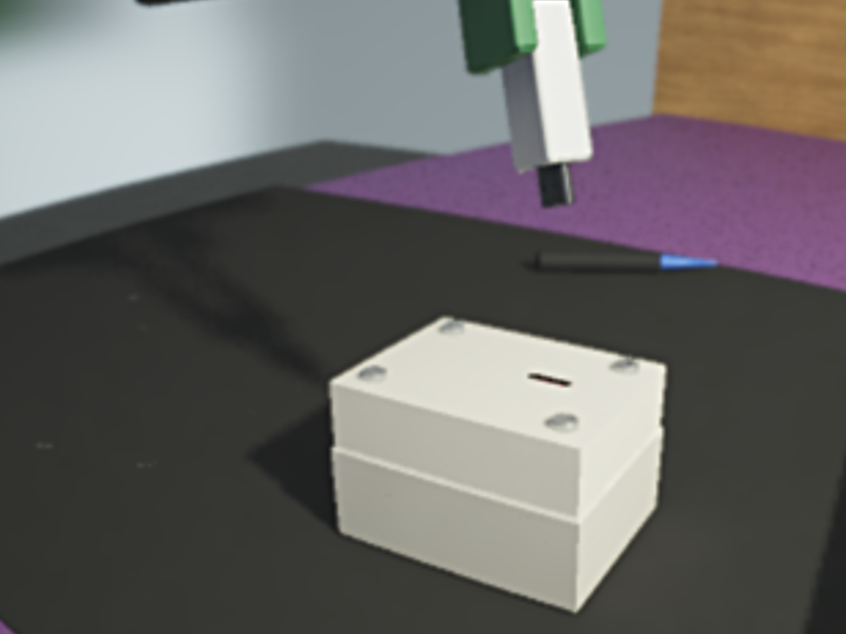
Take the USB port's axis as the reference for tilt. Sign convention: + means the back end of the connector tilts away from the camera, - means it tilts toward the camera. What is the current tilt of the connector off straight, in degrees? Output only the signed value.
+14.3

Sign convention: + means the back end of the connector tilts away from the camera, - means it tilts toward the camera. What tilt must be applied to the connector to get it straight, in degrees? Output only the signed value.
-14.3

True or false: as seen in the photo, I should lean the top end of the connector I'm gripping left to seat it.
False
